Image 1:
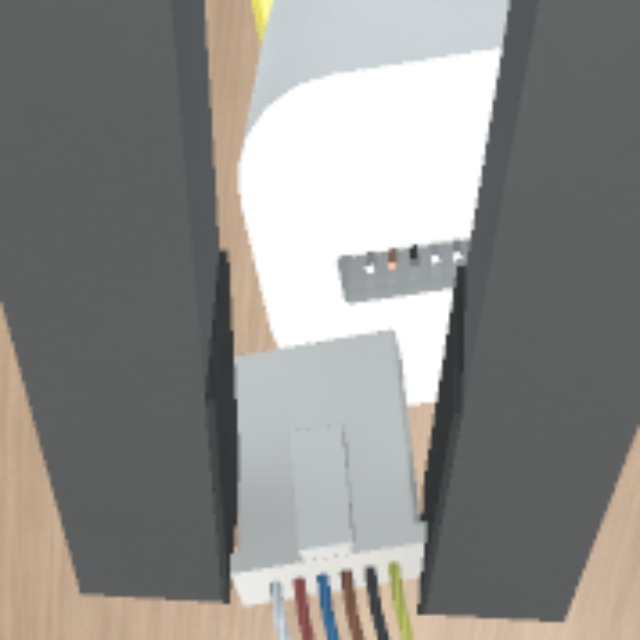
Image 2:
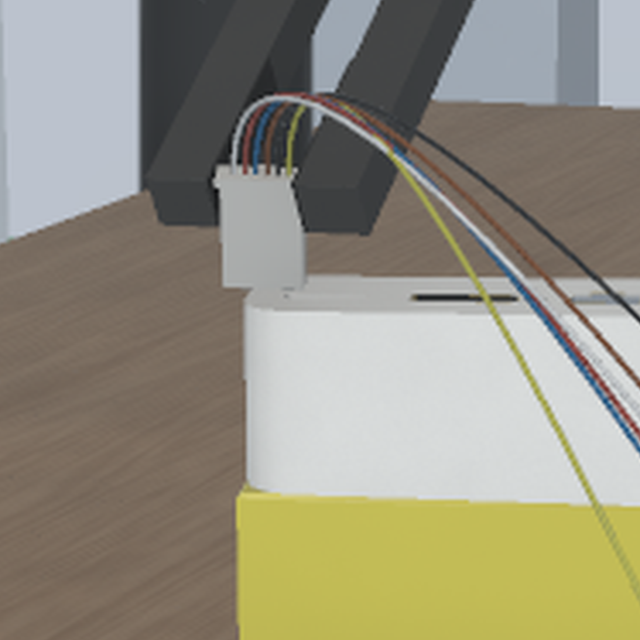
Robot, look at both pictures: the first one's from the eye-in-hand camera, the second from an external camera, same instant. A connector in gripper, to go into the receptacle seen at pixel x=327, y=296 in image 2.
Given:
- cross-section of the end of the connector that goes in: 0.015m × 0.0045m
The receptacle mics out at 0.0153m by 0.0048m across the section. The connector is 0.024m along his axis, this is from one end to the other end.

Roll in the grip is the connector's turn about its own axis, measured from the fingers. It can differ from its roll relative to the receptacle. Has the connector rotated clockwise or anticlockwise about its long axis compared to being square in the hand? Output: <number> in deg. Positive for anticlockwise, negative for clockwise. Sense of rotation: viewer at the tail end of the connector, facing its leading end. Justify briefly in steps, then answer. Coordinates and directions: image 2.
Across its leading end, its midline runs from [224, 282] to [305, 285]
Square in the fingers, that would run from [226, 277] to [303, 290]
So it's rolled about 13° anticlockwise
Answer: 13
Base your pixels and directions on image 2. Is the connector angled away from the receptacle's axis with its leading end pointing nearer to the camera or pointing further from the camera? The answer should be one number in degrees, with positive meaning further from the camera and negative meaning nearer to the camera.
20
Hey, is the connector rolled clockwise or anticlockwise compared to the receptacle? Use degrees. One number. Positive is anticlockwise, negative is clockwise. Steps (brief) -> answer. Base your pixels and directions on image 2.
Across its leading end, its midline runs from [224, 282] to [305, 285]
Matched to the receptacle, that would run from [224, 281] to [305, 285]
So it's rolled about 0°
Answer: 0
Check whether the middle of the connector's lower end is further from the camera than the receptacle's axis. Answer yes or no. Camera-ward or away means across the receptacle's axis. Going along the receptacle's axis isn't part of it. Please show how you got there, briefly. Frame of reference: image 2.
Image 2: leading end at [264, 283], receptacle at [327, 296]
Image 1: leading end at [316, 356], receptacle at [424, 268]
Let g be the gap along the axis, d the offset away from image 2's camera, and s the offset to the right in image 2
s ≈ -11.4 mm
In image 2 it looks 2.5 mm out along the axis: 0.98 g + 0.21 d = 2.5
In image 1 it looks 7.8 mm out along the axis: 0.45 g - 0.86 d - 0.25 s = 7.8
Solving: g = 3.4 mm, d = -4.0 mm
Answer: No
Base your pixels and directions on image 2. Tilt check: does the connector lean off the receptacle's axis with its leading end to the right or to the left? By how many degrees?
Right, 1°
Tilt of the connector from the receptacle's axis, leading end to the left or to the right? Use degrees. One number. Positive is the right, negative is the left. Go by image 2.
1
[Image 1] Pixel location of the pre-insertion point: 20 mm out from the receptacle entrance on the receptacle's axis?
[425, 381]
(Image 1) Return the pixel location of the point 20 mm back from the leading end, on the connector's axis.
[331, 536]
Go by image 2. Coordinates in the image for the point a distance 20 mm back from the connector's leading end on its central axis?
[262, 192]
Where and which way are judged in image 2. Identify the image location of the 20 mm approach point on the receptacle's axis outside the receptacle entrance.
[326, 192]
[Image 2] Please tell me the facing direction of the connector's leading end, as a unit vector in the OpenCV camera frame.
[0.14, 0.85, 0.51]
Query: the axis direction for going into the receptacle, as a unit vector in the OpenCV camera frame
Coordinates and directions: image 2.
[0.06, 0.98, 0.20]
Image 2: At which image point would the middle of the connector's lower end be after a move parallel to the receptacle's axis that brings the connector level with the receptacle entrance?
[265, 301]
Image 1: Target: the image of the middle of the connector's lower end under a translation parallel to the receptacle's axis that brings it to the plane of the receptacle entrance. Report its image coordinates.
[318, 338]
